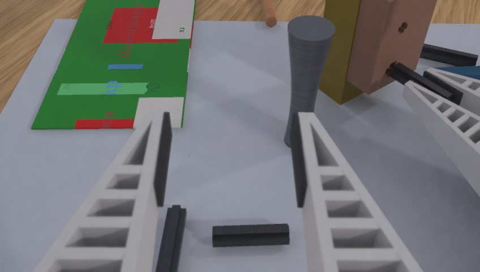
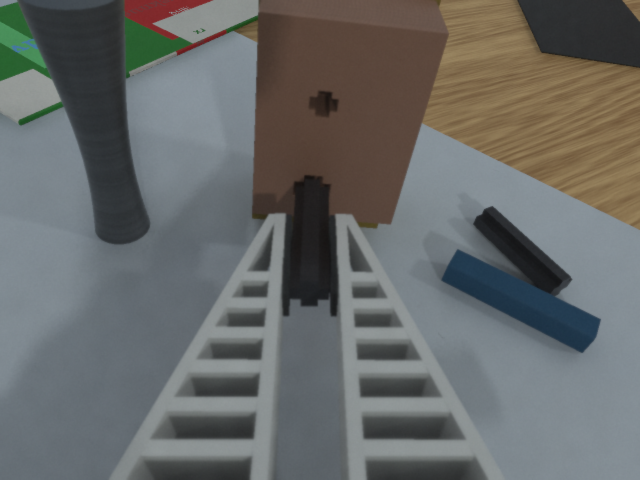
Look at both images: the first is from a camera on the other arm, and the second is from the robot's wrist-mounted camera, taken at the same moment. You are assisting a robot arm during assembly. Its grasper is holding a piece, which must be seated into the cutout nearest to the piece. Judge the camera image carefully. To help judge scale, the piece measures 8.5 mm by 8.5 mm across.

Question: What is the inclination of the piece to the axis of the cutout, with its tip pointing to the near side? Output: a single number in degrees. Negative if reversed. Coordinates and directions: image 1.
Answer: -2

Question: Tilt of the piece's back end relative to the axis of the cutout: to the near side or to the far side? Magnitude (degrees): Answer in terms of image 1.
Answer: near side, 2 degrees

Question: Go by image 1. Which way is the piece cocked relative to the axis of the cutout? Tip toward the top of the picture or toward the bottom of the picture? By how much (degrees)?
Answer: down, 1 degree

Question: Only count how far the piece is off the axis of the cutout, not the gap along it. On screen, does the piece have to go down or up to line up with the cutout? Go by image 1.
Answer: Down

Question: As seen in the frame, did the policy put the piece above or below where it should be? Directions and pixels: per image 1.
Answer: Above

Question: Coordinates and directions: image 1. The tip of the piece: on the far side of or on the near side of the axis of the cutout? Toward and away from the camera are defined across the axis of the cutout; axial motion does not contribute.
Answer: near side

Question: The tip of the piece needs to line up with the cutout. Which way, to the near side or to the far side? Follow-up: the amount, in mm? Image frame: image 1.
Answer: far side, 1 mm
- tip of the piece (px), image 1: (395, 70)
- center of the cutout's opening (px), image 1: (391, 69)
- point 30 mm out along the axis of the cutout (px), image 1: (437, 99)
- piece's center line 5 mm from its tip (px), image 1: (402, 74)
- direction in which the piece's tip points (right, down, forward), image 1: [-0.57, -0.55, 0.61]
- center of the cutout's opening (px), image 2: (311, 190)
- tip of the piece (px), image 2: (312, 192)
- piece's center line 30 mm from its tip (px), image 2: (309, 281)
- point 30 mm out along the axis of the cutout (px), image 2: (310, 279)
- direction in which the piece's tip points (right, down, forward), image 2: [0.01, -0.70, 0.71]
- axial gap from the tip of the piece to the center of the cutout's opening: 2 mm
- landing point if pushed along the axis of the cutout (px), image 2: (312, 186)
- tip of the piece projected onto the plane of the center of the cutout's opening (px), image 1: (392, 67)
